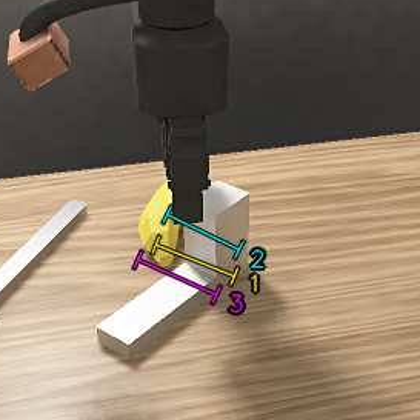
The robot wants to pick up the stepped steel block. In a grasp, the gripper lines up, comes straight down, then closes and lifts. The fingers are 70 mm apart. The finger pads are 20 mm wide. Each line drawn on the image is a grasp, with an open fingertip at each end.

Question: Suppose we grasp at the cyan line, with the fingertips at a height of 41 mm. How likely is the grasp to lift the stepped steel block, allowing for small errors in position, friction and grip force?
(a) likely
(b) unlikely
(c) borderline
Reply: a
